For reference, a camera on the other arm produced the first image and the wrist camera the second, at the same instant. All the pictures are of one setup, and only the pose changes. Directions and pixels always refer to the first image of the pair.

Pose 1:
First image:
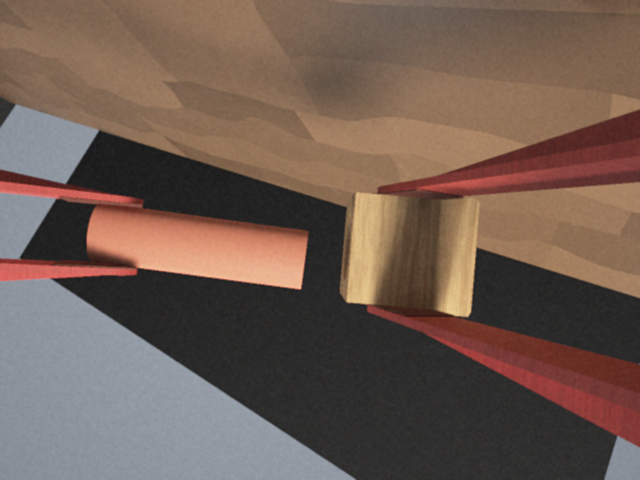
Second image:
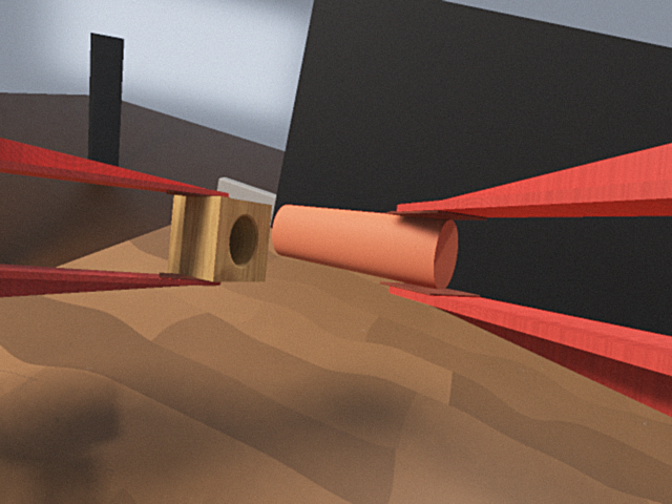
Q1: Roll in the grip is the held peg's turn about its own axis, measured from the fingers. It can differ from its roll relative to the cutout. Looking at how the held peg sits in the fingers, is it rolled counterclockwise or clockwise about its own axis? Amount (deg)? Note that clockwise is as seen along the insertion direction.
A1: 0°
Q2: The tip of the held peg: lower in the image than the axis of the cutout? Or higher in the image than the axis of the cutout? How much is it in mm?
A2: lower, 7.2 mm
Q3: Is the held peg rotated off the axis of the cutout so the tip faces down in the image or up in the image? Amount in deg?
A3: down, 3°
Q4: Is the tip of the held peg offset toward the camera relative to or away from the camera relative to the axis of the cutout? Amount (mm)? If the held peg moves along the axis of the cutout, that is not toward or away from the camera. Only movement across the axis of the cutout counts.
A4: away, 12.3 mm
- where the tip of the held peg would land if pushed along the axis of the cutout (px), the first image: (343, 263)

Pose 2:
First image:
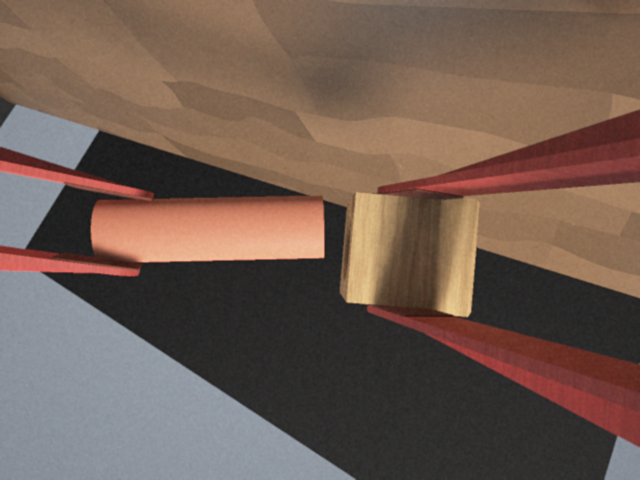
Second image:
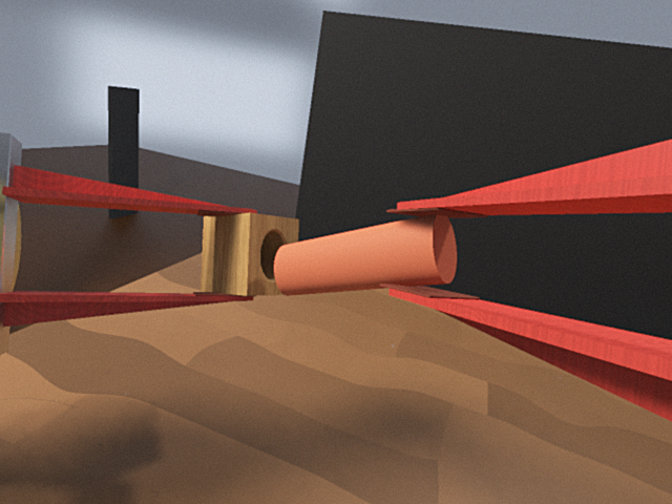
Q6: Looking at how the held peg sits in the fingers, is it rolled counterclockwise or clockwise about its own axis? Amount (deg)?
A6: 0°
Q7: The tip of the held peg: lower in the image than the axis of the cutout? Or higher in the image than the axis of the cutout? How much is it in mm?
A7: higher, 7.5 mm
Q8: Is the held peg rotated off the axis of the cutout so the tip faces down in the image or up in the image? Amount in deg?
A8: up, 6°
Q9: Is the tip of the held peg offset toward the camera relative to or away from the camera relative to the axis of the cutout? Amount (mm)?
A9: away, 0.6 mm
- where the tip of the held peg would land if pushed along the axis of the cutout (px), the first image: (348, 228)
